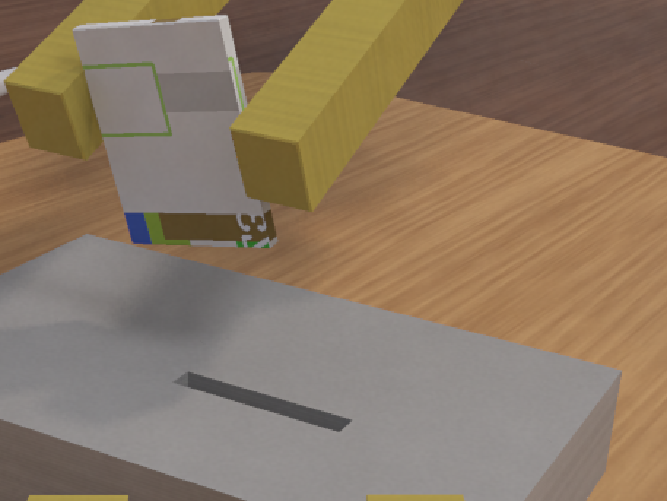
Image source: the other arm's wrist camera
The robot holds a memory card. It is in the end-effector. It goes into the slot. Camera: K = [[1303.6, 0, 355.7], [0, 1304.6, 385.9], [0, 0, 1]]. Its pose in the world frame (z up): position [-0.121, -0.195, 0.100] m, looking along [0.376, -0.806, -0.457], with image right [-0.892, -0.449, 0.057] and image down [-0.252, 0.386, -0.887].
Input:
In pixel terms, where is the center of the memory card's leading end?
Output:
[203, 243]
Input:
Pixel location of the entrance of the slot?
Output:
[260, 400]
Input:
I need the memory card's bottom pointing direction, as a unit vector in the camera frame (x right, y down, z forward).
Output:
[0.18, 0.86, 0.47]
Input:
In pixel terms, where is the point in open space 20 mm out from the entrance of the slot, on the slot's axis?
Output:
[264, 262]
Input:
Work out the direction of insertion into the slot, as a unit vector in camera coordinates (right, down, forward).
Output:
[-0.06, 0.89, 0.46]
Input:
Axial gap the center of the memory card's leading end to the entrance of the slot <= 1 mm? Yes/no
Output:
no
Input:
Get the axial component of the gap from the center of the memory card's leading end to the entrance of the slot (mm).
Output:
14 mm
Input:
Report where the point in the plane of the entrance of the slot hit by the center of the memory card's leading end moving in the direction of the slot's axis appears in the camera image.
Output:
[203, 331]
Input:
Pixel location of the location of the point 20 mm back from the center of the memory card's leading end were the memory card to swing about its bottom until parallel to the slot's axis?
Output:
[204, 106]
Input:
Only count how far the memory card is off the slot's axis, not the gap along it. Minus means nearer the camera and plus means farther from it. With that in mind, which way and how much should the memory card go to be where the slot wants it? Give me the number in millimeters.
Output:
-22 mm
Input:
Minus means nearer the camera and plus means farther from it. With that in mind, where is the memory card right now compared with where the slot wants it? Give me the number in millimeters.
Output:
+22 mm
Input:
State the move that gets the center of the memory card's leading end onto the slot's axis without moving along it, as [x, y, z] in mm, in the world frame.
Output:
[-18.2, 14.2, 0.0]
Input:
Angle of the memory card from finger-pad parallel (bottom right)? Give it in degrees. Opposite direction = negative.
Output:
11.4
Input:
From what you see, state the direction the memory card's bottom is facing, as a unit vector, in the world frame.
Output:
[-0.20, -0.13, -0.97]
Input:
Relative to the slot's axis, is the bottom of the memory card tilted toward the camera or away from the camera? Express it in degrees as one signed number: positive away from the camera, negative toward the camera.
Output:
0.4
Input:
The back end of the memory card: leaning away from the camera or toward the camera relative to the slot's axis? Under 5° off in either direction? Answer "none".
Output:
none
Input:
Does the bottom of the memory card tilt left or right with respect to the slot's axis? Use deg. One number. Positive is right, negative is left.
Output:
13.6
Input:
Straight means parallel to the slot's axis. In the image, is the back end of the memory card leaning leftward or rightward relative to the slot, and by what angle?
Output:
Leftward, 13.6°
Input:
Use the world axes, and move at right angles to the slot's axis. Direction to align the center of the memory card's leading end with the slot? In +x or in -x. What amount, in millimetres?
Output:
-x, 18 mm
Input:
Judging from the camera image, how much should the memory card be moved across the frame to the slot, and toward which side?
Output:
8 mm toward the right
